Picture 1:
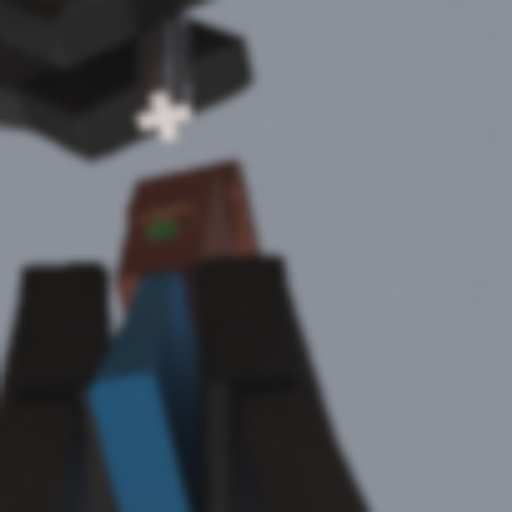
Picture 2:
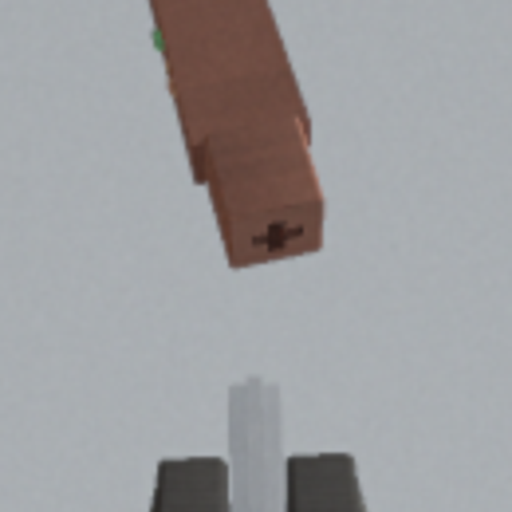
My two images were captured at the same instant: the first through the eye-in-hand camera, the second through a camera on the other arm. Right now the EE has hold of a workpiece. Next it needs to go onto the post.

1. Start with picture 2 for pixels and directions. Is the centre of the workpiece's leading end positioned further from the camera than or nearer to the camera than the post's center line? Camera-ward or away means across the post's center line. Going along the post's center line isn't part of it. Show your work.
Picture 2: leading end at (276, 236), post at (254, 388)
Picture 1: leading end at (198, 220), post at (164, 117)
Let g be the gap along the axis, d the offset away from picture 2's camera, and s the offset to the right in picture 2
s ≈ 3.1 mm
In picture 2 it looks 16.8 mm out along the axis: 0.89 g - 0.47 d = 16.8
In picture 1 it looks 3.3 mm across the axis (right is positive): 0.98 d + 0.21 s = 3.3
Solving: g = 20.3 mm, d = 2.7 mm
Answer: Further
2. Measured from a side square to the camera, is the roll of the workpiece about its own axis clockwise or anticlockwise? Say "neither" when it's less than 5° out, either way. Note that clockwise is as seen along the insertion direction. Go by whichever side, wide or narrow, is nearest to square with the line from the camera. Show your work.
Across its leading end, its midline runs from (228, 247) to (324, 226)
Square to the camera, that would run from (229, 251) to (324, 222)
So it's rolled about 9° anticlockwise
Answer: Anticlockwise
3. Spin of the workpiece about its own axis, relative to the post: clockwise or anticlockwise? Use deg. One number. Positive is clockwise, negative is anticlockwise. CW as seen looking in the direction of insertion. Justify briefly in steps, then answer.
Across its leading end, its midline runs from (228, 247) to (324, 226)
Matched to the post, that would run from (228, 247) to (324, 226)
So it's rolled about 0°
Answer: 0
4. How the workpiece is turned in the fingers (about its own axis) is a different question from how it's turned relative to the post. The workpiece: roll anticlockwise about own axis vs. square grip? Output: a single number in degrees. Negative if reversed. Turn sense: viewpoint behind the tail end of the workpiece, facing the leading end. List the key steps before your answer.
Across its leading end, its midline runs from (228, 247) to (324, 226)
Square in the fingers, that would run from (230, 251) to (323, 221)
So it's rolled about 11° anticlockwise
Answer: 11
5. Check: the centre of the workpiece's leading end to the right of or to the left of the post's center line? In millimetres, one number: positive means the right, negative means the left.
3.1
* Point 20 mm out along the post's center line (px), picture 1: (165, 197)
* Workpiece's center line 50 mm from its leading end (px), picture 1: (165, 382)
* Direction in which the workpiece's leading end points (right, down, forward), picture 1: [0.07, -0.32, 0.95]
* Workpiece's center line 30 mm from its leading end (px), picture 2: (213, 25)
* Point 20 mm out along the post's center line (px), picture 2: (249, 227)
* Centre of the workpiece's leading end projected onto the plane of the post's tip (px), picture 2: (283, 399)
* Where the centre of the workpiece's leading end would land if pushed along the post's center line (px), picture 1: (195, 137)
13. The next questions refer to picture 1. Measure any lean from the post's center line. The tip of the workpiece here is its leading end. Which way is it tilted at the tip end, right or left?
right
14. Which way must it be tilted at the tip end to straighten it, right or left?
left
